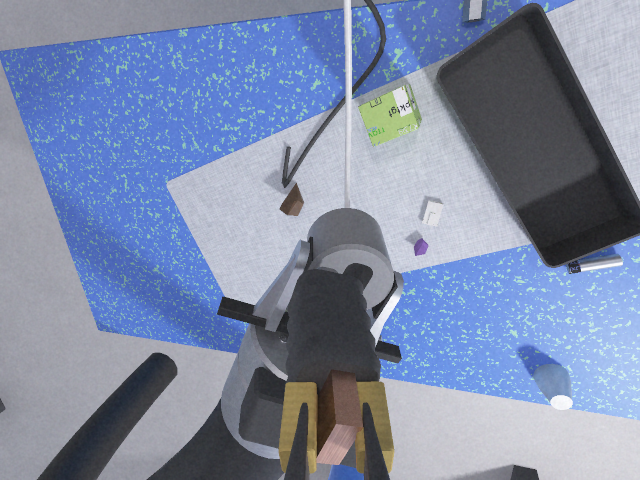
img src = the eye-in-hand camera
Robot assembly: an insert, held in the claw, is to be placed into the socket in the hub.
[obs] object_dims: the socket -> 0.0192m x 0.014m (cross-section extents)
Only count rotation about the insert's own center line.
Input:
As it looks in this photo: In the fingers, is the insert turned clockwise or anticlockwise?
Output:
Clockwise
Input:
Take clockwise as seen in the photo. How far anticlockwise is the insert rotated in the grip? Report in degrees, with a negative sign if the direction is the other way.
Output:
-19
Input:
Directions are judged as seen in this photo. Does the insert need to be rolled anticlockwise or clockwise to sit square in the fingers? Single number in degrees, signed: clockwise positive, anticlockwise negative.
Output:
-19
